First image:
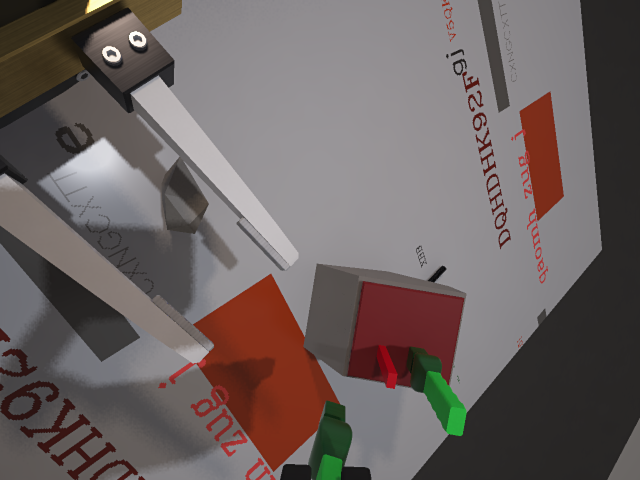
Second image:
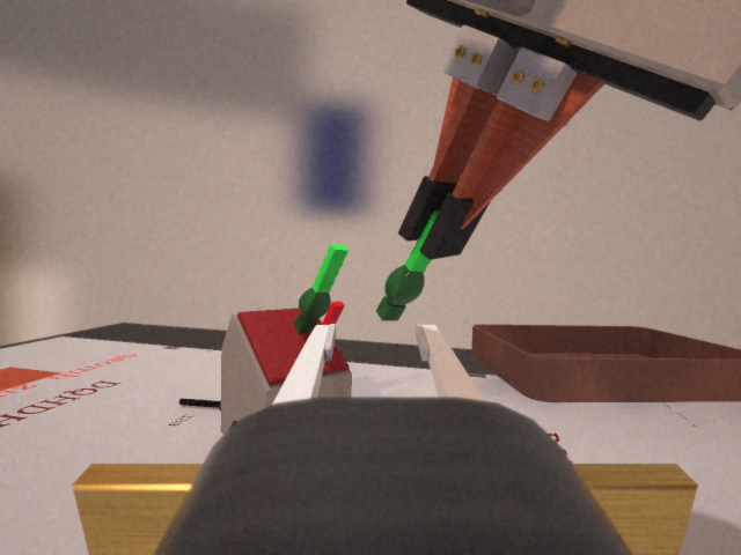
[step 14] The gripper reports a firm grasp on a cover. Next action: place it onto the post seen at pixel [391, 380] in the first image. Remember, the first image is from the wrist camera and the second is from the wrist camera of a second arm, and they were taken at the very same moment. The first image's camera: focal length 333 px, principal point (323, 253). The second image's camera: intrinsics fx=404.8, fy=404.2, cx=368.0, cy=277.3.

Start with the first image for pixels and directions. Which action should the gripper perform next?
Twist the cover 7° anticlockwise, as seen from its back end. Move the cover 25.9 mm to the right and 6.2 mm toward the viewer. Then slide it straight on.

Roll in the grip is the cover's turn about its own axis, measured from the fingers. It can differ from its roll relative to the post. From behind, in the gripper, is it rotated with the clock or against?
with

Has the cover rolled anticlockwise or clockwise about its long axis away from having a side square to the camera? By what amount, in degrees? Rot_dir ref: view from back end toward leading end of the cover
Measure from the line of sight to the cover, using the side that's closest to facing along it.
Clockwise, 13°
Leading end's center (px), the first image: (332, 415)
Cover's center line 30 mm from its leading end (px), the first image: (328, 467)
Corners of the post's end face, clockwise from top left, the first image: (388, 372), (397, 374), (394, 389), (386, 387)
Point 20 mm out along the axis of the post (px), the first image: (400, 404)
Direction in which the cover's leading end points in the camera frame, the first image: [0.06, -0.04, 1.00]
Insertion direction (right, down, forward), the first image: [0.05, -0.04, 1.00]
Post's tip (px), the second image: (338, 303)
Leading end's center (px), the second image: (386, 315)
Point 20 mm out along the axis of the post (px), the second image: (352, 275)
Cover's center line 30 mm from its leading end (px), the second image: (412, 271)
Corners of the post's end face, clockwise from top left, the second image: (332, 301), (341, 301), (344, 305), (335, 306)
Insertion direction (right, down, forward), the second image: [-0.39, 0.78, 0.49]
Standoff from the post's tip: 10.7 mm
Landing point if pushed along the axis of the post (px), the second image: (378, 330)
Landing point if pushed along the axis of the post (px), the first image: (332, 402)
